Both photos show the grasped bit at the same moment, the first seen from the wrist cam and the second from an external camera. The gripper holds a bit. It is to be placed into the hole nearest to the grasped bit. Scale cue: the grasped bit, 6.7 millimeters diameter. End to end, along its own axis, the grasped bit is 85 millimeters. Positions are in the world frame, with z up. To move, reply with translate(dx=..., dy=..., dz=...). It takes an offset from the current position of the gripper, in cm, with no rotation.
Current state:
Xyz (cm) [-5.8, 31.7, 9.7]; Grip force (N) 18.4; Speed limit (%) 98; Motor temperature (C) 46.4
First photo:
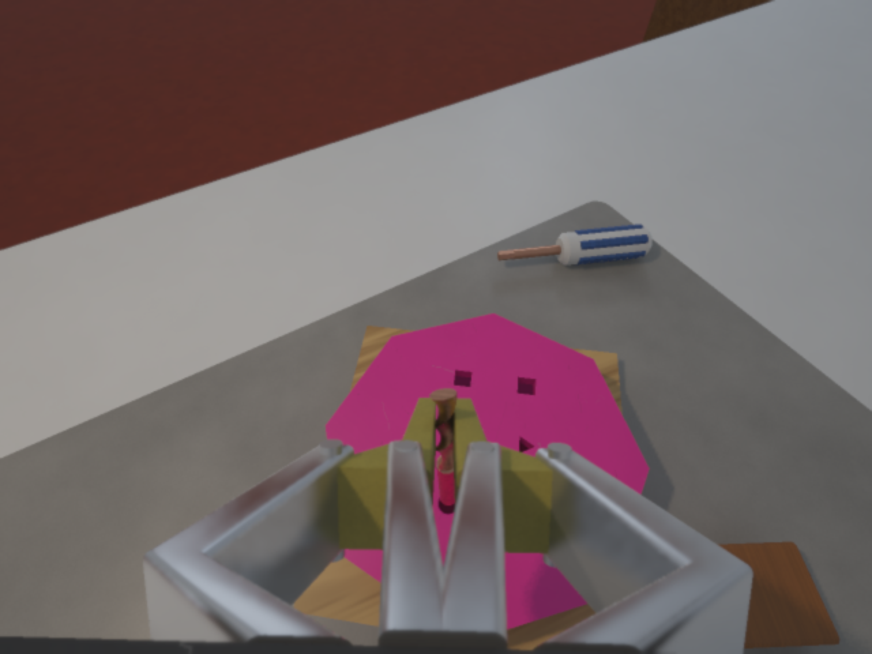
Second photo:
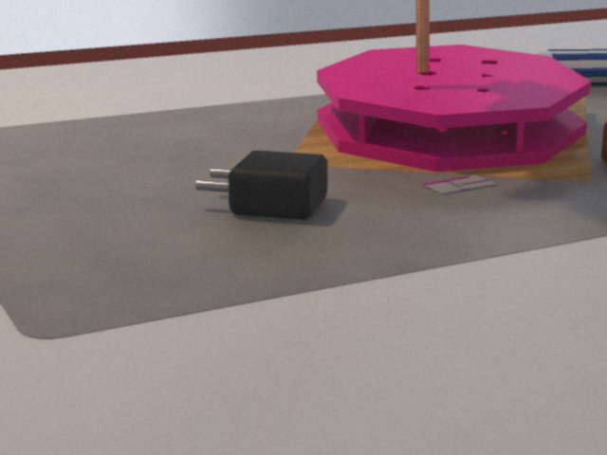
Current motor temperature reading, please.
46.4 C
